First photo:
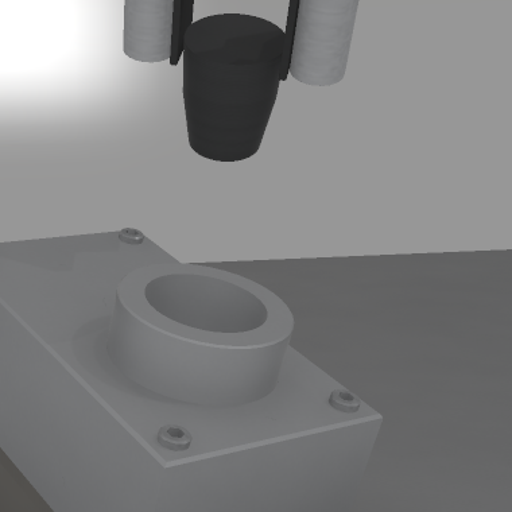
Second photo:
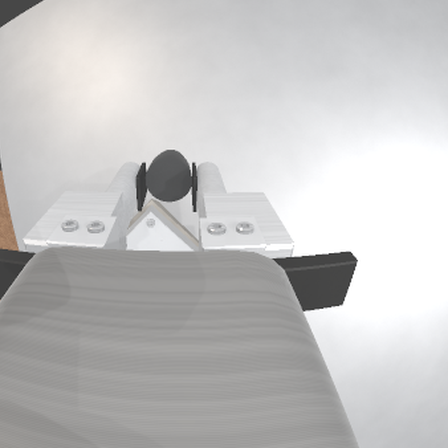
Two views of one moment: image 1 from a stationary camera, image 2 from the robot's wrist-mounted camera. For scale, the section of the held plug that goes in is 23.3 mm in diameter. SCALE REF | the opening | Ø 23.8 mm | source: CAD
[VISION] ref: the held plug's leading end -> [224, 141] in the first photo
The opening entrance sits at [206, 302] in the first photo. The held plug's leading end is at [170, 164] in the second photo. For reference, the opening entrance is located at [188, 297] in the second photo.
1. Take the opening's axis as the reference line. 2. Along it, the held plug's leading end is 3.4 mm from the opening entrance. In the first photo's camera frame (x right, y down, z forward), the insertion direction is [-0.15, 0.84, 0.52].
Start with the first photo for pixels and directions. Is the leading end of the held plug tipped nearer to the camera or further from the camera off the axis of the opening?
Further
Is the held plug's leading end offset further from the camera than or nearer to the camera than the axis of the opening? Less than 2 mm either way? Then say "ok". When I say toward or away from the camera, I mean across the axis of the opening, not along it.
Further
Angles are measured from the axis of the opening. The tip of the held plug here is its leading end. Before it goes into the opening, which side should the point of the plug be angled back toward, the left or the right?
It should be angled back toward the left.
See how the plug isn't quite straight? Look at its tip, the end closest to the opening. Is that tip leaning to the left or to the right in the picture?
Right
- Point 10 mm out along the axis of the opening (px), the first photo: [217, 254]
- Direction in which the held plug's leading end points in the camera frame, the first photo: [0.01, 0.69, 0.73]
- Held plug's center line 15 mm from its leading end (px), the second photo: [169, 172]
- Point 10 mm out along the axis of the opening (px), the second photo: [189, 303]
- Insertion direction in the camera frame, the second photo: [-0.08, 0.01, 1.00]
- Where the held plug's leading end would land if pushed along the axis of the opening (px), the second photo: [170, 163]
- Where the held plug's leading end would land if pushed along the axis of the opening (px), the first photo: [221, 154]
